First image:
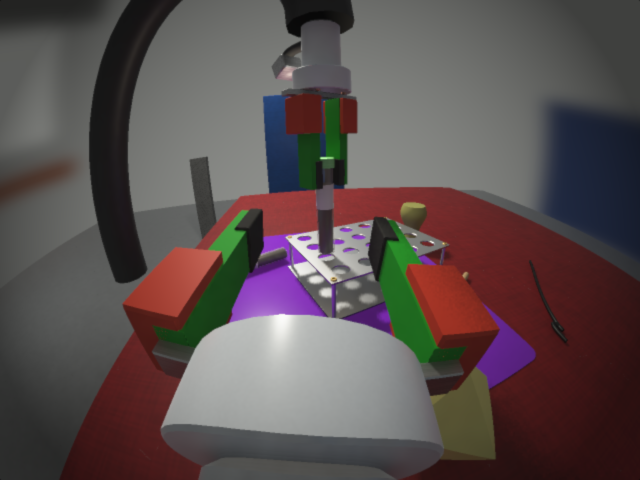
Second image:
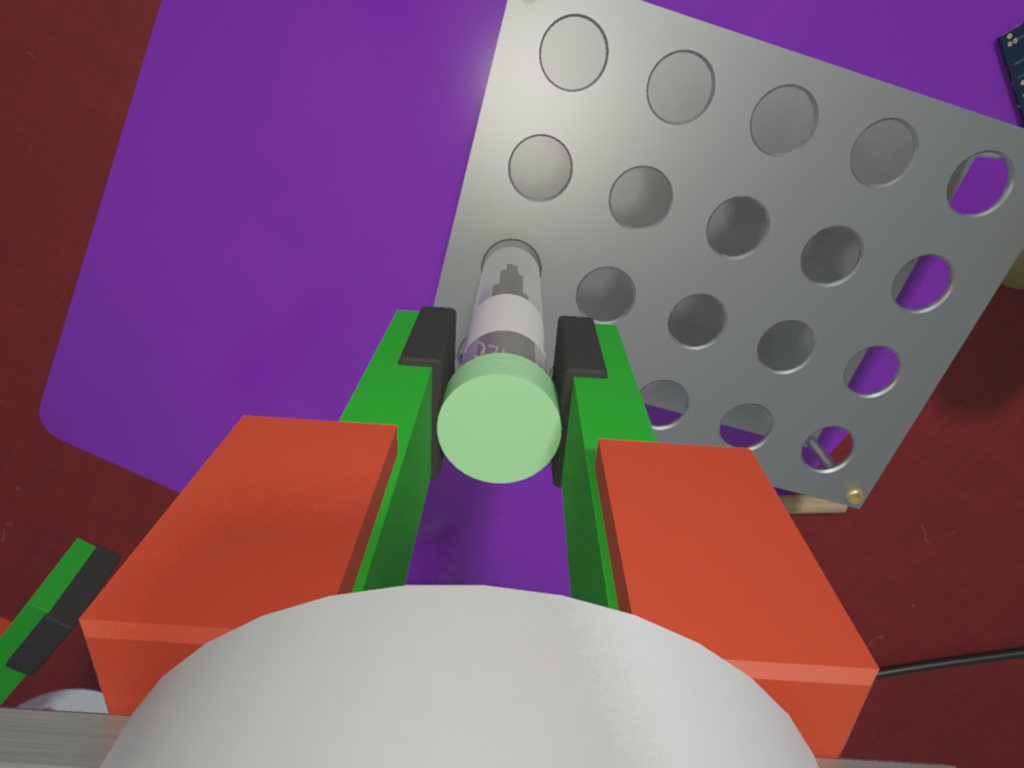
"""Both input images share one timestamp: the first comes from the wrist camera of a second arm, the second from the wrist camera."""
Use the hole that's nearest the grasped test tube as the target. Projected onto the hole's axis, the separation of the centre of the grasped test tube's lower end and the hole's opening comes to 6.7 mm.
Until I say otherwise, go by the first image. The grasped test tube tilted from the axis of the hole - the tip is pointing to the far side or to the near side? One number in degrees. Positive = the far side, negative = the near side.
0
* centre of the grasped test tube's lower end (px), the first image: [326, 251]
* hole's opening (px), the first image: [326, 256]
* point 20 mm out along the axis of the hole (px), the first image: [326, 241]
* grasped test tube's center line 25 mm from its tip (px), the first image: [325, 232]
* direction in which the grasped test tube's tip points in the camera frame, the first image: [0.04, 0.93, 0.38]
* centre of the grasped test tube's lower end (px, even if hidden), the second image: [510, 274]
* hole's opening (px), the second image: [511, 269]
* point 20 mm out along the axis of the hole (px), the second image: [510, 285]
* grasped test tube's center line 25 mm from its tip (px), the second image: [509, 296]
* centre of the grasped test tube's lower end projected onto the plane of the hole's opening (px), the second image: [511, 269]
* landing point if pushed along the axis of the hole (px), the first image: [326, 256]
